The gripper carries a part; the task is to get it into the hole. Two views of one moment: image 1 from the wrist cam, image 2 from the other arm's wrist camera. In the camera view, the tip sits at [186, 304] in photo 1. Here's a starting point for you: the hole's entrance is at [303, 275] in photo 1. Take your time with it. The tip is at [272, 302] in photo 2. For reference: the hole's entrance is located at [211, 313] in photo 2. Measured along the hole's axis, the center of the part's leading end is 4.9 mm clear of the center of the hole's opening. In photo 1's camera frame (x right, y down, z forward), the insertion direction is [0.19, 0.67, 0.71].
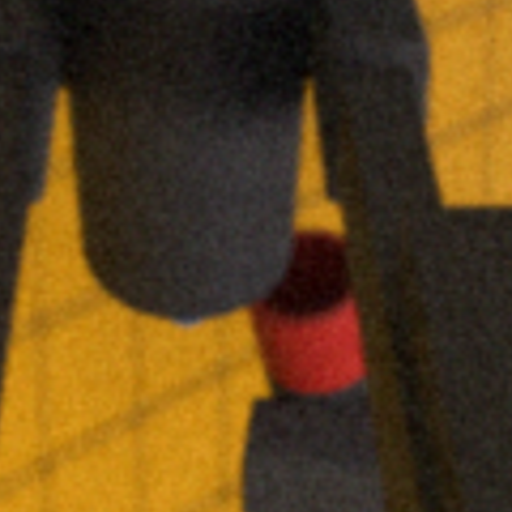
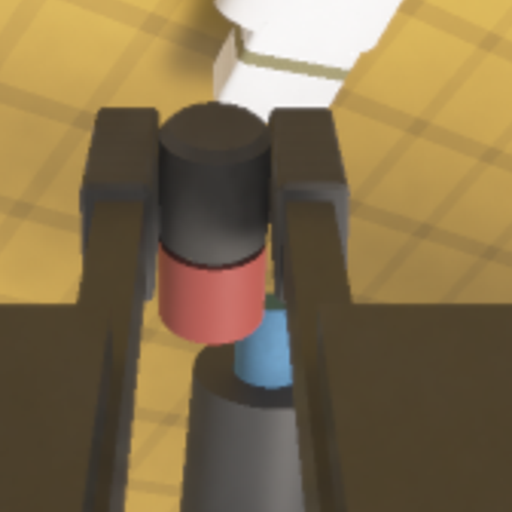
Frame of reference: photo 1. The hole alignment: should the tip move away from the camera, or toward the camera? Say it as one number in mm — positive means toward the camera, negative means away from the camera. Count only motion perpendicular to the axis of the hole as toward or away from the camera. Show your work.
Photo 1: tip at [186, 304], hole at [303, 275]
Photo 2: tip at [272, 302], hole at [211, 313]
Let g be the gap along the axis, d the offset away from photo 1's camera, and s the offset to the right in photo 1
s ≈ -10.6 mm
In photo 1 it looks -0.1 mm out along the axis: 0.63 g + 0.78 d + 0.04 s = -0.1
In photo 2 it looks -1.5 mm out along the axis: 0.79 g - 0.22 d + 0.58 s = -1.5
Solving: g = 4.9 mm, d = -3.5 mm
Answer: -3.5
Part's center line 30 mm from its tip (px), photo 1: [186, 60]
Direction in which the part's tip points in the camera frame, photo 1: [0.00, 0.69, 0.72]
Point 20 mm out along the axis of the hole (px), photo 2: [207, 448]
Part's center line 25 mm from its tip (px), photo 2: [257, 483]
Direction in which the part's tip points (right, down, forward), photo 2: [0.06, -0.92, -0.38]
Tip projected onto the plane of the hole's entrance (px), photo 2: [274, 267]
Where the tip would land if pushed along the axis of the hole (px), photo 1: [196, 338]
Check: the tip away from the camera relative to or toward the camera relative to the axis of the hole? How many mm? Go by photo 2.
Away, 8.9 mm
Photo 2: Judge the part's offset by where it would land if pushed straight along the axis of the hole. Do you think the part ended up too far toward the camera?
No
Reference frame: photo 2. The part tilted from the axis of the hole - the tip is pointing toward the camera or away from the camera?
Away
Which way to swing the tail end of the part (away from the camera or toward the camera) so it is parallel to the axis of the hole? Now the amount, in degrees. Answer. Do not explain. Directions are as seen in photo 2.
Away, 11°
